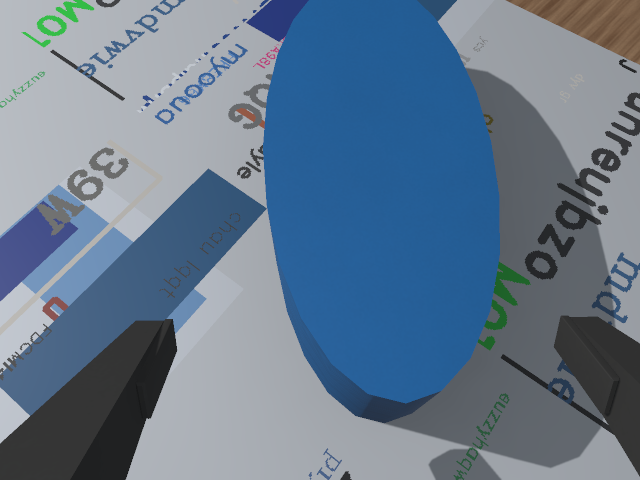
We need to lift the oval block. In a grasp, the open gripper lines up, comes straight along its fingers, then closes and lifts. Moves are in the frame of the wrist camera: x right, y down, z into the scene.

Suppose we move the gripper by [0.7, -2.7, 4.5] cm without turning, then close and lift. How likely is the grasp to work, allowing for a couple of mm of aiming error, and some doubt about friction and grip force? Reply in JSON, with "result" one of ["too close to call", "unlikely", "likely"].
{"result": "likely"}

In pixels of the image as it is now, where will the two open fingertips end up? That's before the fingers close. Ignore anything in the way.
[247, 204] and [508, 203]

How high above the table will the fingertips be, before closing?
3.1 cm

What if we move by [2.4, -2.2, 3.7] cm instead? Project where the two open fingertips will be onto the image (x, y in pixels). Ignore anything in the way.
[309, 224] and [585, 222]

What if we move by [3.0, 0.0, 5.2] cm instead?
[330, 301] and [578, 299]

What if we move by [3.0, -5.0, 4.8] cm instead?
[328, 124] and [584, 123]
